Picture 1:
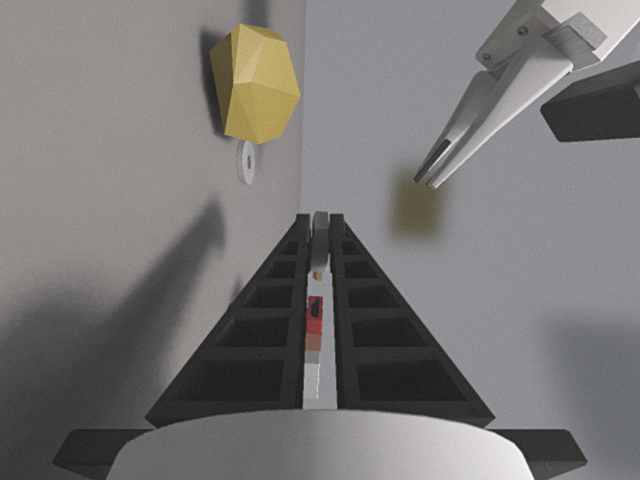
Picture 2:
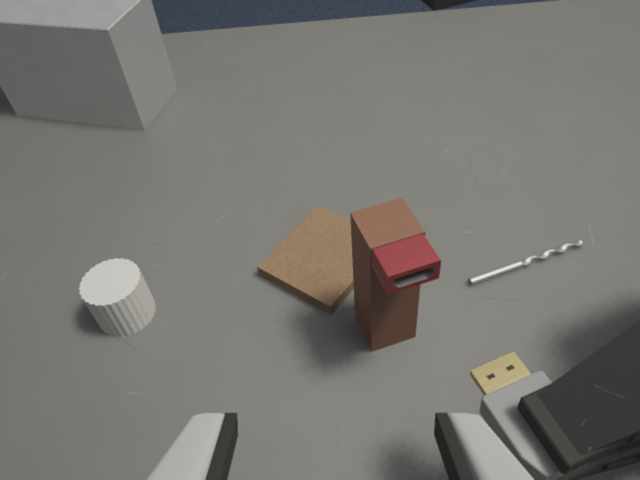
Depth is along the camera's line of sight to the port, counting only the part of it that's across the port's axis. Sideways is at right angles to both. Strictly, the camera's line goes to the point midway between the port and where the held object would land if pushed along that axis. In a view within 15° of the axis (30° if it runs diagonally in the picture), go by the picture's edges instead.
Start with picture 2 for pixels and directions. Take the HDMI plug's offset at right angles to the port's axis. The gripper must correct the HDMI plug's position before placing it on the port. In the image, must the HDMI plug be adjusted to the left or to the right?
To the left
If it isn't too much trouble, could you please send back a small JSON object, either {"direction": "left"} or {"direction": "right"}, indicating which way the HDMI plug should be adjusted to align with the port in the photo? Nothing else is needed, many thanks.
{"direction": "left"}
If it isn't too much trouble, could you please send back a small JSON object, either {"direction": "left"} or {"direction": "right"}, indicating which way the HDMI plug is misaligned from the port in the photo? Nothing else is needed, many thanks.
{"direction": "right"}
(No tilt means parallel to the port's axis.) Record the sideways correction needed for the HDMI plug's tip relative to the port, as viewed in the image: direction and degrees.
Right, 3°
